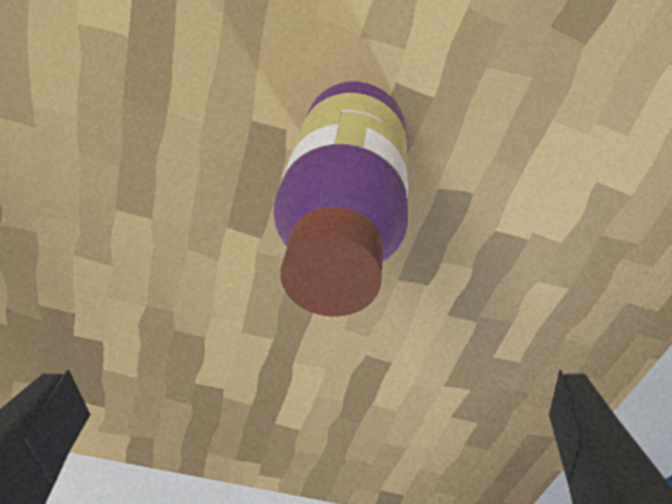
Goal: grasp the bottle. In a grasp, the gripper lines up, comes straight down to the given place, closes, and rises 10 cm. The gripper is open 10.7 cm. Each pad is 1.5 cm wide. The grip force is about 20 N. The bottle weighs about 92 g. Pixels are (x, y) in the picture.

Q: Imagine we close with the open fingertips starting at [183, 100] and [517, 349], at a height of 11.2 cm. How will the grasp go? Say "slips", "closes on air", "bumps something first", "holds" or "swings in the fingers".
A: closes on air
